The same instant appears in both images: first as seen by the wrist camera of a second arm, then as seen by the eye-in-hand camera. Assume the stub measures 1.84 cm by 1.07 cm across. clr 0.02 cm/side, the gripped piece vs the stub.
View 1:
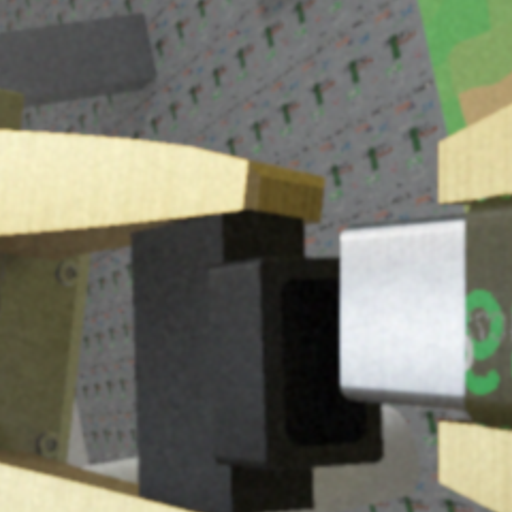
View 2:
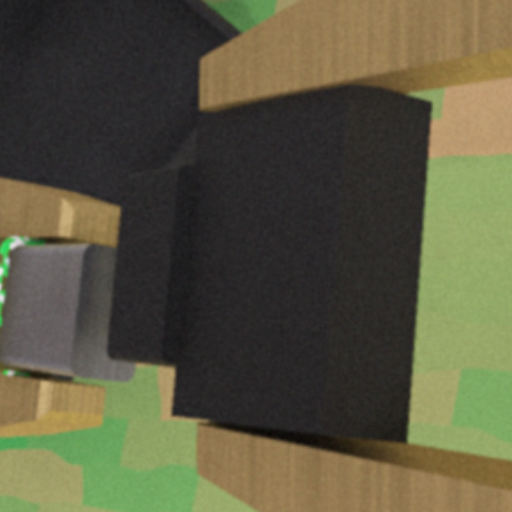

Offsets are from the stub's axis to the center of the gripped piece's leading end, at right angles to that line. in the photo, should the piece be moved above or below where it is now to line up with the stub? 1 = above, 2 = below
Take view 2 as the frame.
2

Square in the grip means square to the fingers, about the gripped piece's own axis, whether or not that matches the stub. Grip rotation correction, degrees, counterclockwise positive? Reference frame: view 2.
+8°

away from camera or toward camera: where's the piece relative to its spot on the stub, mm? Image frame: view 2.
away from camera, 0.6 mm

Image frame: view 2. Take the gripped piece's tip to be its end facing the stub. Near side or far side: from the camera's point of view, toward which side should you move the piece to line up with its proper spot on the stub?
Near side

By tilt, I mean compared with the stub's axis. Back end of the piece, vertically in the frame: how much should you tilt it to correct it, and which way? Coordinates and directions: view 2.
3°, down

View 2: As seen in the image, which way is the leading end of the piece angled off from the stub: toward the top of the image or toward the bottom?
bottom
